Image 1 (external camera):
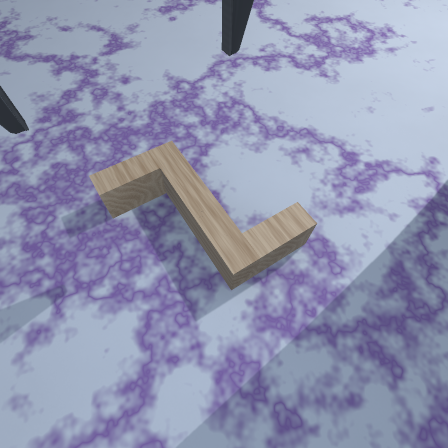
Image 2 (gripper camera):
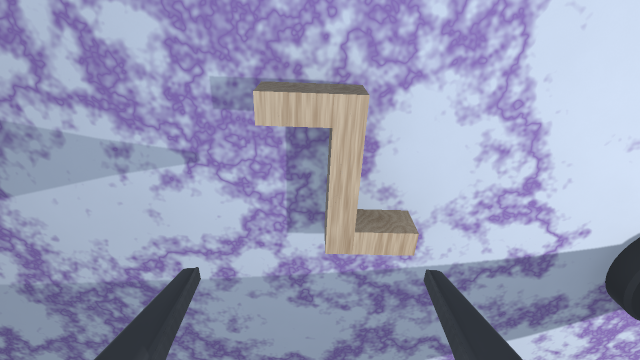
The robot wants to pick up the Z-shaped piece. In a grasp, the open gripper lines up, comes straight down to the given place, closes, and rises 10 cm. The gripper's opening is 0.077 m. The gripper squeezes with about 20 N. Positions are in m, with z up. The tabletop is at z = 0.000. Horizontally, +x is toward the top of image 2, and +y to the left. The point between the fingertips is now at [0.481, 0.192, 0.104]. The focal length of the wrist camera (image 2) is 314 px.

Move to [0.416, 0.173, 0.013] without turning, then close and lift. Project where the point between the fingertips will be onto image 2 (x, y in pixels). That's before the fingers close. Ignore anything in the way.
[343, 249]

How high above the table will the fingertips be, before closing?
0.013 m

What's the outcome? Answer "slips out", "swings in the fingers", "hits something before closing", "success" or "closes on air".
closes on air
